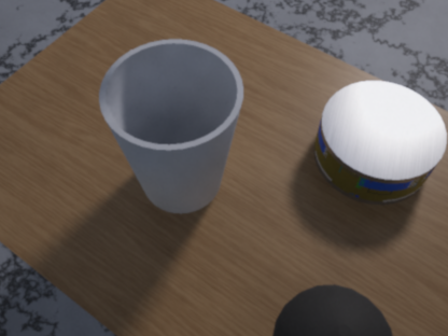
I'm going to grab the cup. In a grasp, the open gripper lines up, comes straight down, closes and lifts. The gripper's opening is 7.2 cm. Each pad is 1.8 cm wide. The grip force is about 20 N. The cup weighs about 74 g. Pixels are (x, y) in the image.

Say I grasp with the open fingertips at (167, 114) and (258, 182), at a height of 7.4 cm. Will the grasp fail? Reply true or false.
false
